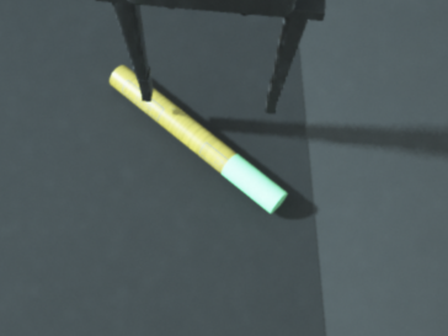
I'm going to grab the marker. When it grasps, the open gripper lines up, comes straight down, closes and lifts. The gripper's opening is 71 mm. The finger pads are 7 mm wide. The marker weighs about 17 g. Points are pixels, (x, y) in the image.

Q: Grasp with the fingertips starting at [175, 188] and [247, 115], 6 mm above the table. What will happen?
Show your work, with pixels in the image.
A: Way in: clear.
The fingers overlap it by 10 mm from their tips.
Width at the pads: 15 mm
Once gripped, the pads press on it head-on.
Weight: about 17 g
Center of mass: [195, 136], 15 mm horizontally from the middle of where it's gripped
The pads can hold that.
Answer: It's held firmly, and lifts cleanly.
